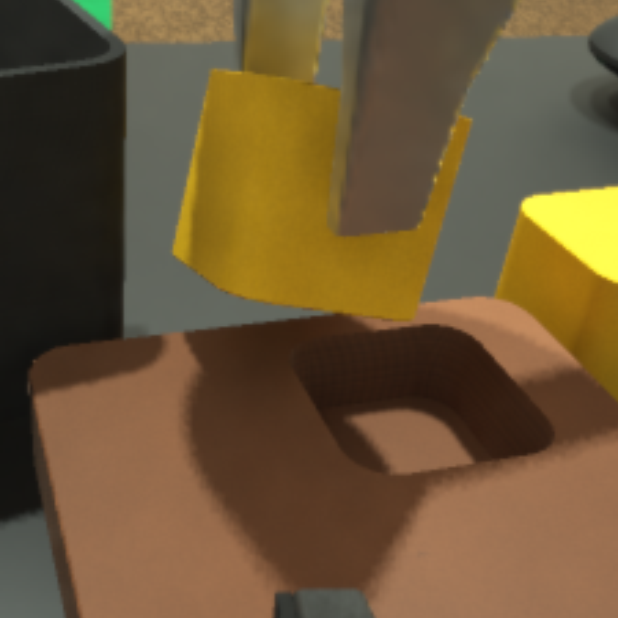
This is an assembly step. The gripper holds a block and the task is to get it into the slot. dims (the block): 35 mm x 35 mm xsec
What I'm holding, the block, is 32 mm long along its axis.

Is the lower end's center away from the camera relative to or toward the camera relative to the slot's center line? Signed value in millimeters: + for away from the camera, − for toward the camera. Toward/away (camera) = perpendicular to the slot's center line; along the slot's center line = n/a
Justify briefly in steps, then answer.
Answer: Lower end at (287, 284), slot at (415, 391)
Gap along the axis ≈ 13.3 mm
Pushed straight in, it lands at (278, 347)
Its miss has a component of 19.0 px away from the camera
Scale that way ≈ 3.38 px/mm
Offset = 19.0 / 3.38 = 5.6 mm
Final answer: 5.6
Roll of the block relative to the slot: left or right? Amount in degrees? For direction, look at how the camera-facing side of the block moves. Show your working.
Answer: Across its lower end, its midline runs from (192, 270) to (375, 297)
Matched to the slot, that would run from (192, 270) to (376, 297)
So it's rolled about 0°
Final answer: 0 deg
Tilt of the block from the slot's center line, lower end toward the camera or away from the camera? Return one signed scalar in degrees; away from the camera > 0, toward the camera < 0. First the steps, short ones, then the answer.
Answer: If it were straight, the block would be seen about 58° from end-on
It's seen about 80° from end-on
Its top leans 80 - 58 = 22° away from the camera, so its lower end points toward the camera
Final answer: -22
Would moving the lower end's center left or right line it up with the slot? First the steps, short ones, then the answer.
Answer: Lower end at (287, 284), slot at (415, 391)
Gap along the axis ≈ 13.3 mm
Pushed straight in, it lands at (278, 347)
Its miss has a component of 142.1 px left
Scale that way ≈ 5.89 px/mm
Offset = 142.1 / 5.89 = 24.1 mm
Final answer: right
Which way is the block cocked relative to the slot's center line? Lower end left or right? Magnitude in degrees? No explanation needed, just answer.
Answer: left, 4 deg
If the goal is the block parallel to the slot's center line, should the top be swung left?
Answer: yes
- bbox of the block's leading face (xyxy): [162, 248, 430, 326]
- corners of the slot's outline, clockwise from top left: (277, 342), (460, 320), (574, 447), (359, 481)
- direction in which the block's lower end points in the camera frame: [-0.19, 0.94, 0.27]
